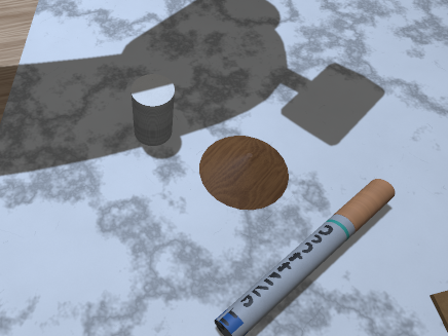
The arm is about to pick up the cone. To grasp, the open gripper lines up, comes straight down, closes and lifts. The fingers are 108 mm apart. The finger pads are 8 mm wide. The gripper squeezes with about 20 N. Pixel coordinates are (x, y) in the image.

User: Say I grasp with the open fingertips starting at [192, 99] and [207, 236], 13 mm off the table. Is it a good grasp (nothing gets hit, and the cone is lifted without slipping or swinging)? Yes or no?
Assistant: No
